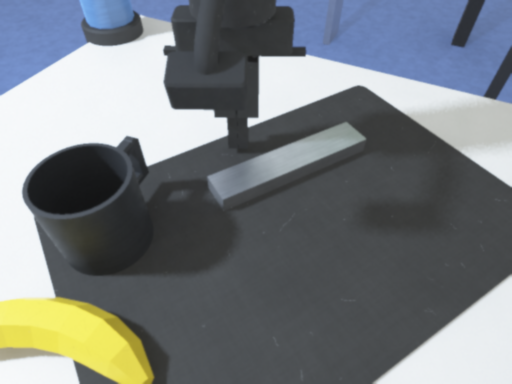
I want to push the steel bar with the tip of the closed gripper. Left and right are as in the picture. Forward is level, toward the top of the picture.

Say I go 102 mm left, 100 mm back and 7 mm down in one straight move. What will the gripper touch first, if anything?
The mug
